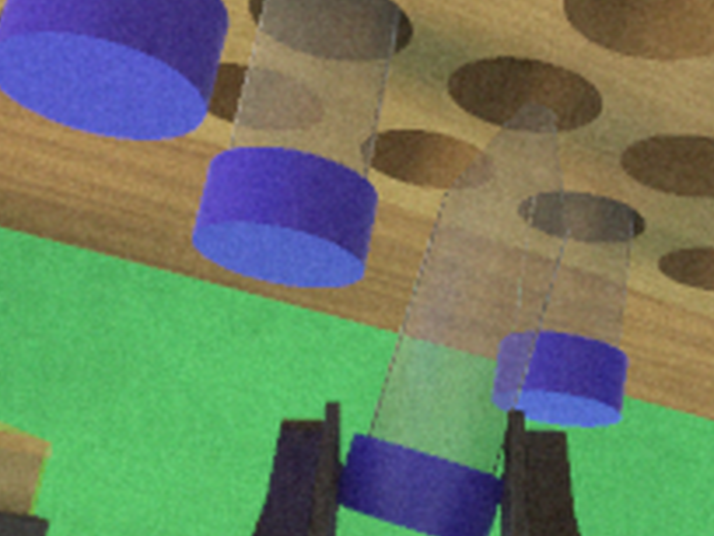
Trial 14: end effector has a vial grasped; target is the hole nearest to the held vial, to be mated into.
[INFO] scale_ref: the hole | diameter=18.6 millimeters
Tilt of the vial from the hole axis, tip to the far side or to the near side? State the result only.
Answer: Near side

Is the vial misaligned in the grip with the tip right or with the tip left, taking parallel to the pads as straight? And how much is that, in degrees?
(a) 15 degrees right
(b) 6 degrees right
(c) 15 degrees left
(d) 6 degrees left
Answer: a

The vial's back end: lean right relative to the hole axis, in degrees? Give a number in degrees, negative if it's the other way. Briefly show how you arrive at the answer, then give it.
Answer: Tip at [538, 109]
50 mm back along its center line: [410, 520]
If it were straight, that would be at [474, 531]
The difference has a component of 65.9 px left
At about 9.18 px/mm, that's 65.9 / 9.18 = 7.2 mm
Its back end leans asin(7.2 / 50) = 8° that way, so its tip points right
So: -8
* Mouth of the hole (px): [524, 96]
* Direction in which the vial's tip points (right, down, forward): [0.30, -0.95, 0.09]
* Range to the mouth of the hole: 14.7 cm
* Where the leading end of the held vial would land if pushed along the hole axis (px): [539, 99]
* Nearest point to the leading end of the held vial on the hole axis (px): [523, 106]
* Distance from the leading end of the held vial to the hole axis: 1.8 mm
